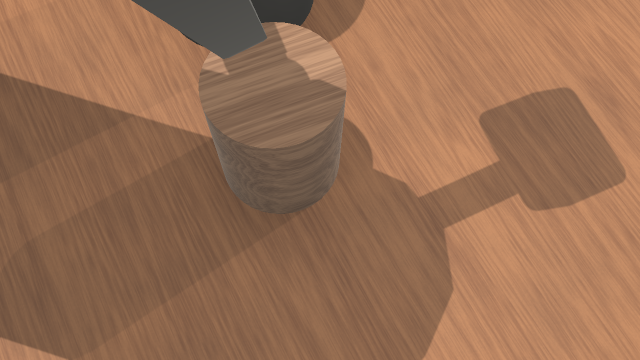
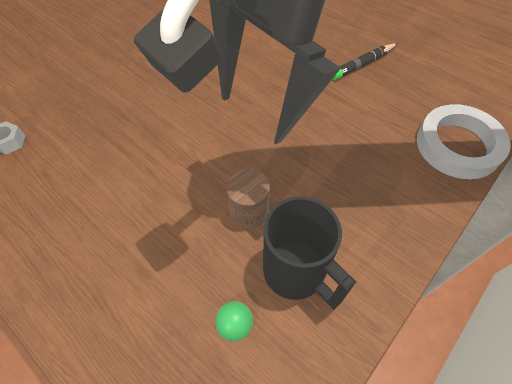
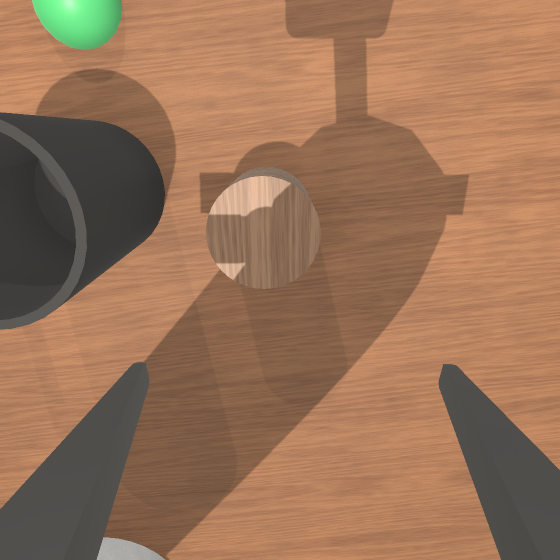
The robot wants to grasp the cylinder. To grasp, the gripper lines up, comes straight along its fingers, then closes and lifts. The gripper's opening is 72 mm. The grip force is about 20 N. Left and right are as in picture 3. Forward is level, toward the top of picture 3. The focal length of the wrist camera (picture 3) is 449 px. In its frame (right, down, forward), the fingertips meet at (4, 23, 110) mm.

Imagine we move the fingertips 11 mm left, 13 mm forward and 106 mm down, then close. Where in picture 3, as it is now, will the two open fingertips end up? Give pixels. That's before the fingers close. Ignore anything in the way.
(184, 231) and (340, 232)

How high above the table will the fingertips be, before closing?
42 mm

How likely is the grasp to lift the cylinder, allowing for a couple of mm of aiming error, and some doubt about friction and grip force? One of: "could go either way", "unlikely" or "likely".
likely

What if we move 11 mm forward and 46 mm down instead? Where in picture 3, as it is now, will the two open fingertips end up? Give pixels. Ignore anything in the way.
(182, 275) and (397, 276)

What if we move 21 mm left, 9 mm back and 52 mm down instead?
(131, 320) and (330, 322)

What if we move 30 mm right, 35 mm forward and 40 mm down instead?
(272, 203) and (507, 204)

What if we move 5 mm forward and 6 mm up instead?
(138, 363) and (451, 365)

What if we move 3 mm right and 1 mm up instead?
(160, 373) and (455, 374)

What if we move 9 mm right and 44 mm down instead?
(210, 307) and (423, 308)
